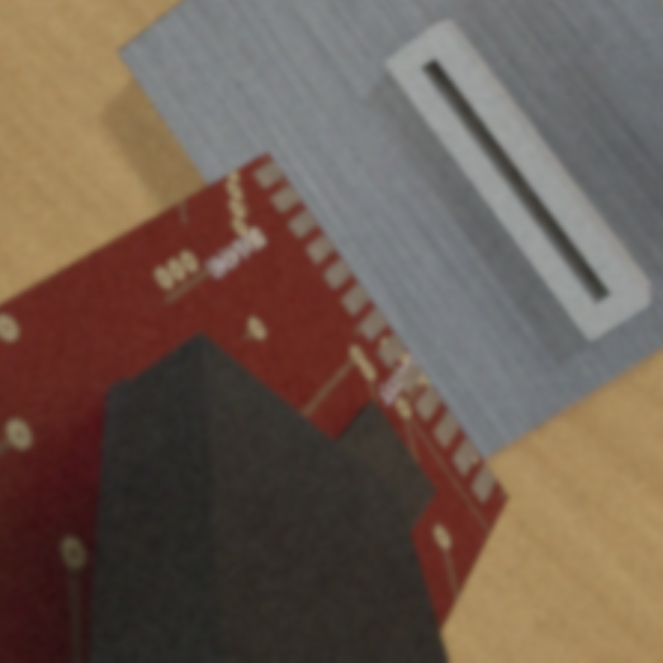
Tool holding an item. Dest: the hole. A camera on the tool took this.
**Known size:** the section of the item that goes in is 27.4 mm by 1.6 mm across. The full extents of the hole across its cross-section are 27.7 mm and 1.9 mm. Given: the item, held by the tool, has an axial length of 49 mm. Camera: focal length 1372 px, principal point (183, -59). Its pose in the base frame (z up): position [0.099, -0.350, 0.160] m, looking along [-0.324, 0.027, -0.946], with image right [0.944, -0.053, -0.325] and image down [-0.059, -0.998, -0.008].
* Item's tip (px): (377, 323)
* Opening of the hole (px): (513, 178)
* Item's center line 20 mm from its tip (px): (265, 442)
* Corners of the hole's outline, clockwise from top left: (419, 68), (435, 56), (612, 294), (595, 305)
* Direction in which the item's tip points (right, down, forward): [0.43, -0.08, 0.90]
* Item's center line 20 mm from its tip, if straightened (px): (306, 417)
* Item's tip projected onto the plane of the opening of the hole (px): (462, 209)
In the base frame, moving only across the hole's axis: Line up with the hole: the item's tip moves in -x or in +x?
+x
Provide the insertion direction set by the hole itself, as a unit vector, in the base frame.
[0.00, 0.00, -1.00]
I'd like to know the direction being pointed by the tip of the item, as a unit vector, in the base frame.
[0.12, 0.08, -0.99]
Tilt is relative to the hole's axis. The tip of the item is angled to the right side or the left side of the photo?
It is angled to the right side.
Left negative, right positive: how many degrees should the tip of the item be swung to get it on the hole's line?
-6.9°
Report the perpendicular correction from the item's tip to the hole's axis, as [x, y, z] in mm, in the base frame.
[5.1, 3.0, 0.0]
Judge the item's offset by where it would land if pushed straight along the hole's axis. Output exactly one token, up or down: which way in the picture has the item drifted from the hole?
down
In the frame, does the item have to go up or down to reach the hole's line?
It has to go up in the frame.
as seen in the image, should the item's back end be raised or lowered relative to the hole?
it should be raised.
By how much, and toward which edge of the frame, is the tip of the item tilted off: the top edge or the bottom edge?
4.9° toward the top edge
